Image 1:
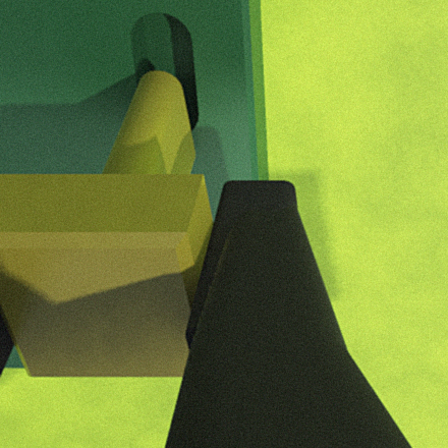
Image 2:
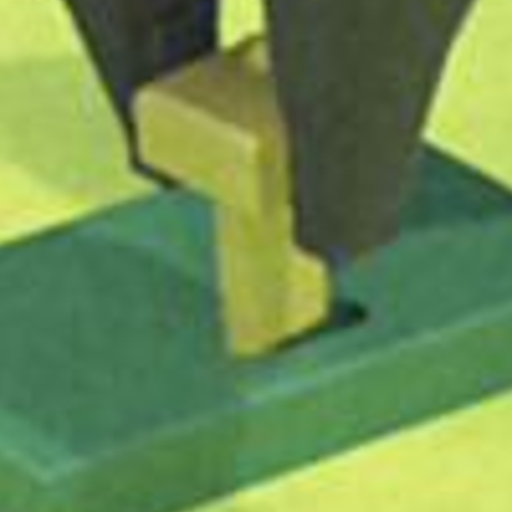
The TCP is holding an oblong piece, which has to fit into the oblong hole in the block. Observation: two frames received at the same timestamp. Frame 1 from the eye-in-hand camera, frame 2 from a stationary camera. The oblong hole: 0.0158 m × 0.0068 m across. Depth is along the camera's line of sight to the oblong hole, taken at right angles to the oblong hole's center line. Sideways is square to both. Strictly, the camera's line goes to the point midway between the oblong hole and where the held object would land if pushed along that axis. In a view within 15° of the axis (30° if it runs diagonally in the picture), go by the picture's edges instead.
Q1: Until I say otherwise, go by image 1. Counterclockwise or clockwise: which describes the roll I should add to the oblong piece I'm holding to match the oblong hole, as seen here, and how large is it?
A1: Clockwise, 3°.
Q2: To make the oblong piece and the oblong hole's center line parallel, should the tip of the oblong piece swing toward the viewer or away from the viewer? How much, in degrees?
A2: Away, 7°
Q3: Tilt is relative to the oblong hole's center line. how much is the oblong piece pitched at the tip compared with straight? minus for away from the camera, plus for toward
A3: +7°
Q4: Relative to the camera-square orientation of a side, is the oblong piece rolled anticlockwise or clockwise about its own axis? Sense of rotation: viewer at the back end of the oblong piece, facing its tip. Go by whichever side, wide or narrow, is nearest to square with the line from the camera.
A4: Anticlockwise
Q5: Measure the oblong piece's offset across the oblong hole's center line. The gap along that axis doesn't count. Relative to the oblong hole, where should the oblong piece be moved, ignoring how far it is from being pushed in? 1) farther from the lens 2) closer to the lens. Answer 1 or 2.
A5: 2
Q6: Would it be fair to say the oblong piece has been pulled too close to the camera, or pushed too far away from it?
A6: pushed
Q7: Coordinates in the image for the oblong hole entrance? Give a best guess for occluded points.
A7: (165, 77)
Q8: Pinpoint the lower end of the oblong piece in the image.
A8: (168, 121)
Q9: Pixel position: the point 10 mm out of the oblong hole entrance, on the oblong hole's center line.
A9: (148, 118)
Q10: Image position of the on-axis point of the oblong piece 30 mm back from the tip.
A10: (103, 303)
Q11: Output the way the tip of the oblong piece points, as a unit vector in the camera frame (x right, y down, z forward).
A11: [0.00, -0.67, 0.74]
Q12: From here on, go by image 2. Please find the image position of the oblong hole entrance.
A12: (310, 322)
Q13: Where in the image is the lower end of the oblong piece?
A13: (276, 327)
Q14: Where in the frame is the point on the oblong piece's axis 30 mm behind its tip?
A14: (258, 96)
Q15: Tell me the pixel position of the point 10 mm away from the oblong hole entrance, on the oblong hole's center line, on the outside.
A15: (315, 245)
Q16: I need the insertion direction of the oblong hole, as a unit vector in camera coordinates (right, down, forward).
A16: [-0.01, 0.92, 0.39]
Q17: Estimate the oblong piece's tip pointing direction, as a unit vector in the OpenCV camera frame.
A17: [0.11, 0.90, 0.42]
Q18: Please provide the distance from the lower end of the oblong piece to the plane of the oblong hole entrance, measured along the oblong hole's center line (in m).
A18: 0.0010 m
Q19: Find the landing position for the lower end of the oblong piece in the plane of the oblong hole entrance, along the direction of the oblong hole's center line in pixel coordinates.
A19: (275, 334)
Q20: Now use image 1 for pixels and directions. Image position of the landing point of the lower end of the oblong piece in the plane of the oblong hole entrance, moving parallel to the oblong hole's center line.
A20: (169, 117)
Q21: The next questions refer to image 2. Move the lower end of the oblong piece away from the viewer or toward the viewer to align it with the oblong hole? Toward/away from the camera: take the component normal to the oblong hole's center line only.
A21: Away
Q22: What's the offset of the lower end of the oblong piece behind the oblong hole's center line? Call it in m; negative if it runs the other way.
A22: -0.0034
